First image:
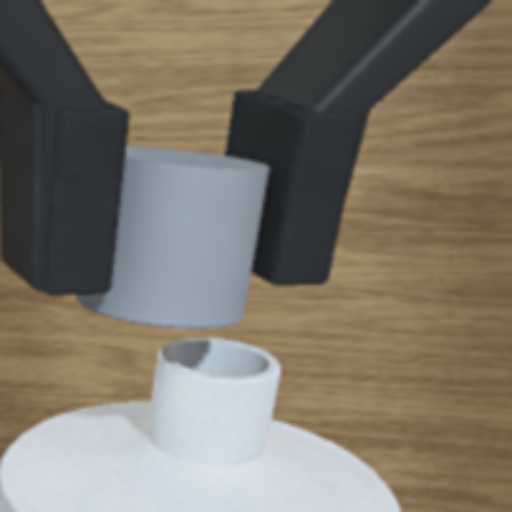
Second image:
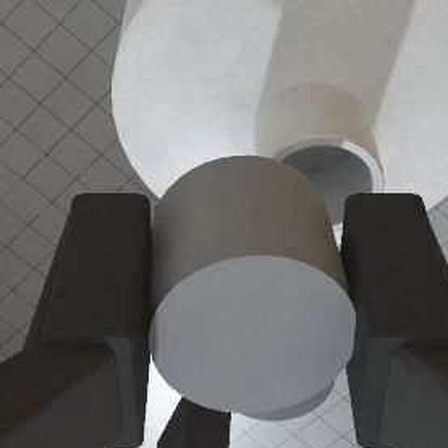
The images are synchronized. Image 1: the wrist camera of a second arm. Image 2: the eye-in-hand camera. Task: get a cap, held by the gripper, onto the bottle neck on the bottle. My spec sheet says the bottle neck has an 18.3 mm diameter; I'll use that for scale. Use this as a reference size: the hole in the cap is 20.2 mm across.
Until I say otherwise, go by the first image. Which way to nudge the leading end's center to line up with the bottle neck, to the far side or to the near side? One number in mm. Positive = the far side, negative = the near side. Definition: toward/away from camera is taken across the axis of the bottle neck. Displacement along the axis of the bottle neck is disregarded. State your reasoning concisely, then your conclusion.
The first image: leading end at (158, 308), bottle neck at (219, 358)
The second image: leading end at (240, 229), bottle neck at (320, 187)
Let g be the gap along the axis, d the offset away from the first image's camera, and s the offset to the right in the first image
s ≈ -9.8 mm
In the first image it looks 5.7 mm out along the axis: 0.94 g + 0.33 d + 0.01 s = 5.7
In the second image it looks 4.0 mm out along the axis: 0.65 g - 0.58 d + 0.49 s = 4.0
Solving: g = 8.2 mm, d = -5.9 mm
Answer: 5.9

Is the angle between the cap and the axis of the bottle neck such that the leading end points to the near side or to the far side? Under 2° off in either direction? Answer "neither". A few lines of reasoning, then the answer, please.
If it were straight, the cap would be seen about 73° from end-on
It's seen about 79° from end-on
Its rear end leans 79 - 73 = 6° to the far side, so its leading end points to the near side
Answer: Near side

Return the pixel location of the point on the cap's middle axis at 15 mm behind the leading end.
(174, 197)

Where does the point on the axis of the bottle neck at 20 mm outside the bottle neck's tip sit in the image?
(242, 221)

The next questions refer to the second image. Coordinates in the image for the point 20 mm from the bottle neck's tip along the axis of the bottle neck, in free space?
(336, 293)

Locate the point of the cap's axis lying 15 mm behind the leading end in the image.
(249, 307)

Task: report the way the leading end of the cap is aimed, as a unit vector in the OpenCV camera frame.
[-0.05, -0.46, 0.89]

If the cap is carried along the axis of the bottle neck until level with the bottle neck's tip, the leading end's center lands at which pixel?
(239, 189)

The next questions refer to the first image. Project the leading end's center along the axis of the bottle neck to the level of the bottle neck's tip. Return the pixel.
(151, 363)
